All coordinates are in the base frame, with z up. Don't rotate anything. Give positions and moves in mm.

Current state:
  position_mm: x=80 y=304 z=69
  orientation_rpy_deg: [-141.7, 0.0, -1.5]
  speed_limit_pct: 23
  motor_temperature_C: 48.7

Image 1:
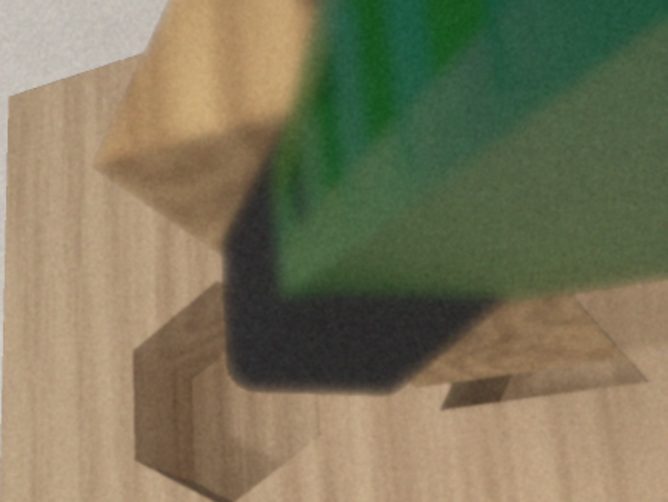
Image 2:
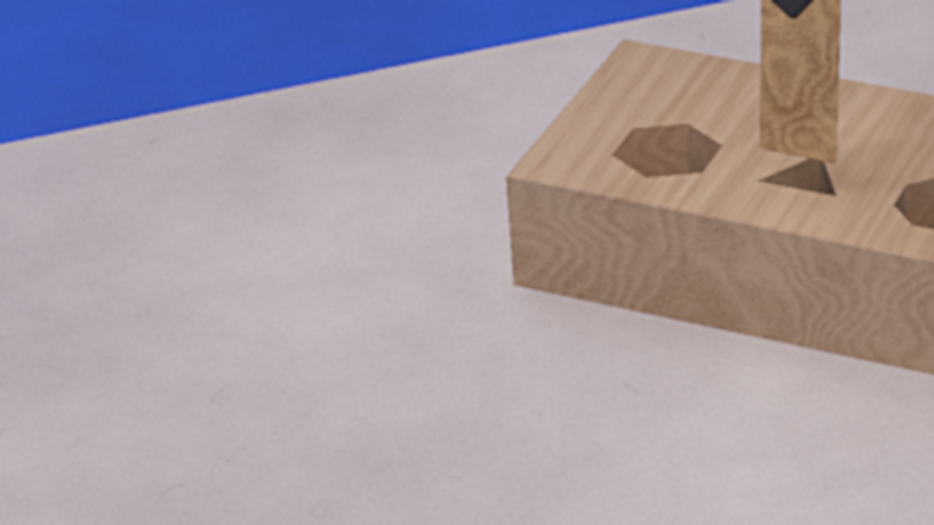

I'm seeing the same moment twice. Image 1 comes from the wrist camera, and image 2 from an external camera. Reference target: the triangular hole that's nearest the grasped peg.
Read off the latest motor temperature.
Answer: 48.7 C
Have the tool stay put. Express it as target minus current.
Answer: x=0 y=0 z=0
